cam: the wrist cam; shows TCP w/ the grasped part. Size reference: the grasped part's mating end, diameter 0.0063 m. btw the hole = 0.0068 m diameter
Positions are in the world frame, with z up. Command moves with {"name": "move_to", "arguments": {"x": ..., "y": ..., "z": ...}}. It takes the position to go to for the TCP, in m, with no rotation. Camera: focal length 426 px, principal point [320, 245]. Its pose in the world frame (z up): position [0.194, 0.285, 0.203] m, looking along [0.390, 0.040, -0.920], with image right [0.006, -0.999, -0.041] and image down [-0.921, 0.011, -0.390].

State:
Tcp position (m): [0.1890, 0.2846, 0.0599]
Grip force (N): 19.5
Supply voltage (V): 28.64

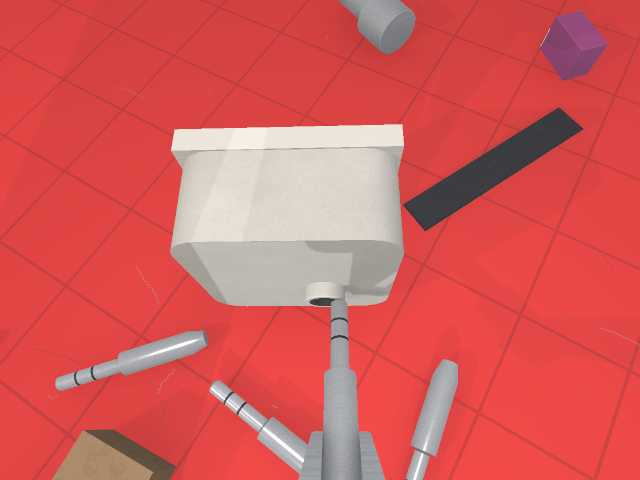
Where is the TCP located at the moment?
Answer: [0.1890, 0.2846, 0.0599]
